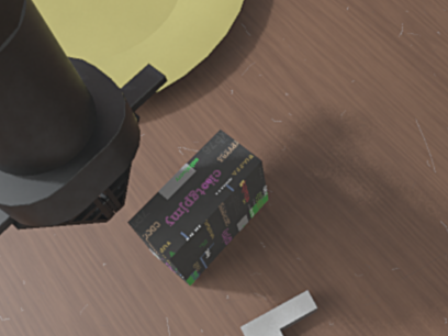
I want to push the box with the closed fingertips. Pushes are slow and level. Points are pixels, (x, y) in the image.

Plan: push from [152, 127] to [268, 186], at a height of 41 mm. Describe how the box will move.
It slides, and turns clockwise by about 50° (seen from above).
